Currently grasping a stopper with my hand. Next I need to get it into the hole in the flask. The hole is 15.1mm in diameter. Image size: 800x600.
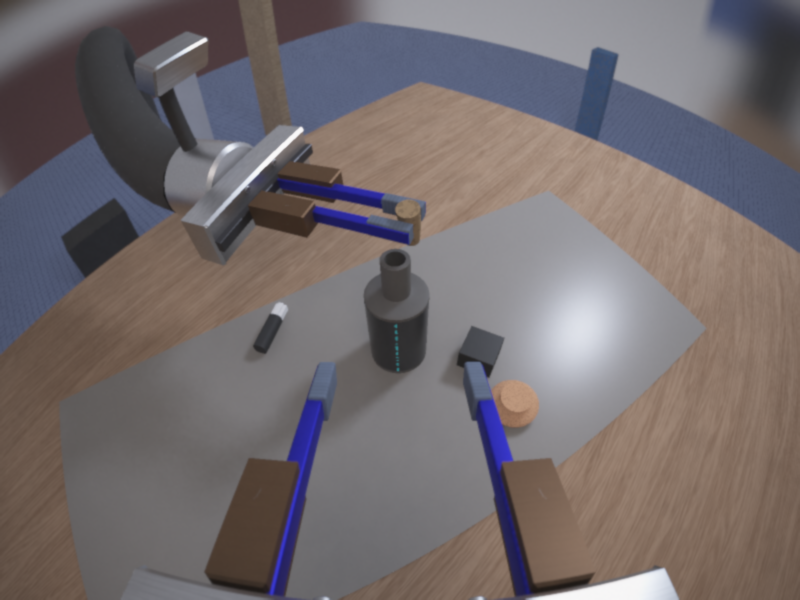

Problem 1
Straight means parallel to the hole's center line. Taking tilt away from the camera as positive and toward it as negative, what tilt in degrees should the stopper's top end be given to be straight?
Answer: +11°

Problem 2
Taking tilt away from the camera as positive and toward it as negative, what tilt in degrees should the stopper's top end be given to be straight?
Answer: +11°

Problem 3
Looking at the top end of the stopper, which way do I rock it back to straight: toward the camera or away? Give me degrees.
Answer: Away from the camera, 11°

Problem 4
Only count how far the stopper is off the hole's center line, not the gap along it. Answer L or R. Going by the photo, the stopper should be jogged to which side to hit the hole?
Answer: L

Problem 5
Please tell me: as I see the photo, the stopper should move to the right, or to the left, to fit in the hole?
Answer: To the left

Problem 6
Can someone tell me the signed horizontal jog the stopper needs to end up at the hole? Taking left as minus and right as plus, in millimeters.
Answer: -11.9 mm

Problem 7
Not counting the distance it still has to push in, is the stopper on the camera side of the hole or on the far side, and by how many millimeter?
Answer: On the far side, 9.0 mm.

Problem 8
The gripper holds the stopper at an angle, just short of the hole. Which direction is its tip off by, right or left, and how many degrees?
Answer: Right, 5 degrees

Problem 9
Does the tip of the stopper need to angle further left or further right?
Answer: Further left
